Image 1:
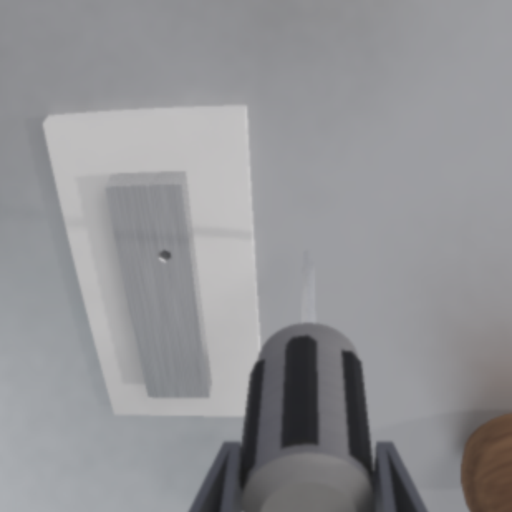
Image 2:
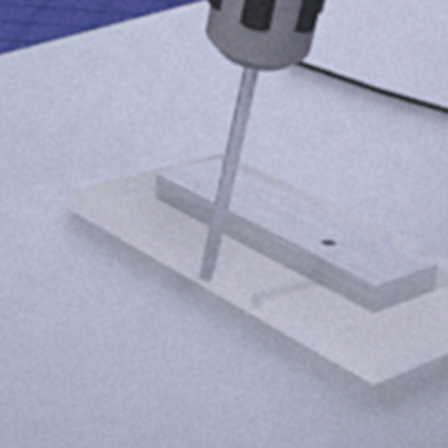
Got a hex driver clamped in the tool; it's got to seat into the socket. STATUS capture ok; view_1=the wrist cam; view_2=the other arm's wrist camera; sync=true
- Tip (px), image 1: [308, 254]
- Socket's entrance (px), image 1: [164, 255]
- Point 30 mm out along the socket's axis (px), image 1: [144, 327]
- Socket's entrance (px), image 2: [328, 242]
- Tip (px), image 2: [205, 278]
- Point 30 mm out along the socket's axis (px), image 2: [340, 122]
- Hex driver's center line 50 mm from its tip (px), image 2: [249, 76]
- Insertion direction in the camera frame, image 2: [-0.07, 0.92, 0.39]
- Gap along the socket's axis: 2.2 mm
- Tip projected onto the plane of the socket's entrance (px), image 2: [205, 287]
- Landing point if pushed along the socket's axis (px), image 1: [308, 249]

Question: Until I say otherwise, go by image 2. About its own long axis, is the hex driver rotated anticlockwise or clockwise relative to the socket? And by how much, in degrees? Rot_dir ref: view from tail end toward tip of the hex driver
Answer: Hard to tell from this view: probably between 36° clockwise and 5° anticlockwise. A closer look or another angle would help.

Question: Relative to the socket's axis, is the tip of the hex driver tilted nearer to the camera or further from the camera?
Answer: Further

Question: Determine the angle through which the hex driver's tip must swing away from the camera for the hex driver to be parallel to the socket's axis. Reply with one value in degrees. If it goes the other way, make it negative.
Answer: -10

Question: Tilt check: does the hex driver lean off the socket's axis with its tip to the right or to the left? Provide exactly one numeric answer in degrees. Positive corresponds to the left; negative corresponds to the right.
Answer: +8

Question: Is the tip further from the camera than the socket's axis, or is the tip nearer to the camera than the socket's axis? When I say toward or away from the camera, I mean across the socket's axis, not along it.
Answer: Nearer

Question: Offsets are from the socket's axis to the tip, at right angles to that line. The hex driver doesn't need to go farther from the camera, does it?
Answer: Yes, it does.

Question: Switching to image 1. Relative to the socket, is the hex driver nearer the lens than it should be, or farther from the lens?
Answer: Nearer
